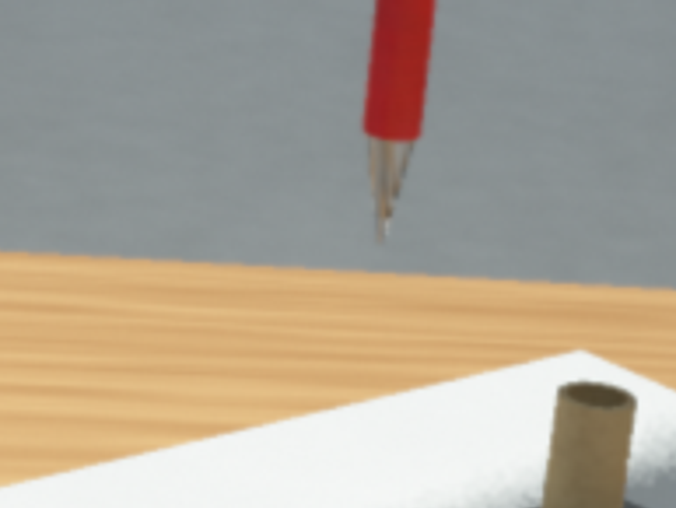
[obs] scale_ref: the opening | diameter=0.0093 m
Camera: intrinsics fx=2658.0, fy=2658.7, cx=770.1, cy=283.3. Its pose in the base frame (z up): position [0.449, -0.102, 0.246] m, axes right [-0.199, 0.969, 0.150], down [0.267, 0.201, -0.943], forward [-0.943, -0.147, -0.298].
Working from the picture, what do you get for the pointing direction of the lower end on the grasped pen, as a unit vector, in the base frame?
[-0.05, -0.01, -1.00]
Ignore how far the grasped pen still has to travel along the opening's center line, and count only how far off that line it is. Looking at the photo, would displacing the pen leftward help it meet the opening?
No
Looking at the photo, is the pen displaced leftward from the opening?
Yes
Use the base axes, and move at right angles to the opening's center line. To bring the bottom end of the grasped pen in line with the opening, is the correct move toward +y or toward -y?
+y
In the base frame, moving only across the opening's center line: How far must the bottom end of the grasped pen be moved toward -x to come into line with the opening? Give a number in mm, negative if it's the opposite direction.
29.4
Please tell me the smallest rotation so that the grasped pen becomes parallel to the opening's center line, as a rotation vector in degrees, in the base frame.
[1, -3, 0]
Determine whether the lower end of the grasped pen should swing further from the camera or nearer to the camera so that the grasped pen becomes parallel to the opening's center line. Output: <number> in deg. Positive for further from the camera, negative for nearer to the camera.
-3
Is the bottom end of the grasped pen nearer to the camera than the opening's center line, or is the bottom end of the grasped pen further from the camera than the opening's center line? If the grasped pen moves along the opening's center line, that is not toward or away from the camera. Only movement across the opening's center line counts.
Nearer
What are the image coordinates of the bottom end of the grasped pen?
[379, 242]
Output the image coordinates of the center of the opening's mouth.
[597, 395]
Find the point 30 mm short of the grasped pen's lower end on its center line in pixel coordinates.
[402, 32]
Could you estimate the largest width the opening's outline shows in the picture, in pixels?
62 px
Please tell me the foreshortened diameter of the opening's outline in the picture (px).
22 px
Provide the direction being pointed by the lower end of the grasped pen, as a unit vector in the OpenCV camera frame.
[-0.15, 0.93, 0.35]
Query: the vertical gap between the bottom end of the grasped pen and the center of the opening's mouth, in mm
26.3 mm
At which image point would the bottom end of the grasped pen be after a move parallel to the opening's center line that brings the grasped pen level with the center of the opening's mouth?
[359, 420]
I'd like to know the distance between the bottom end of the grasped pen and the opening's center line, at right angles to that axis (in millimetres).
39.7 mm
